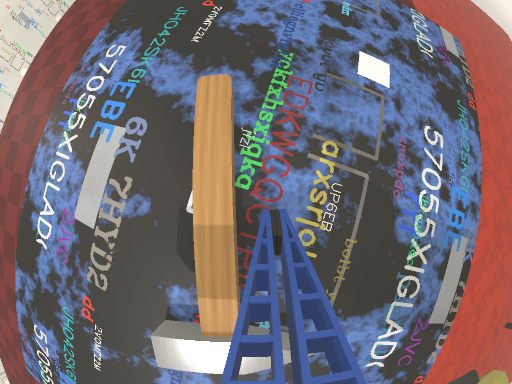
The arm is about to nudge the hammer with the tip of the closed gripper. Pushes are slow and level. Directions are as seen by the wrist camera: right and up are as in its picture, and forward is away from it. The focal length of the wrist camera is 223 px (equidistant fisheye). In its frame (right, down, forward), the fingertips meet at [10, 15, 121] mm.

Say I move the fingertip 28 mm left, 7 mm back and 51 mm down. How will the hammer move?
It slides, and turns counterclockwise by about 20° (seen from above).
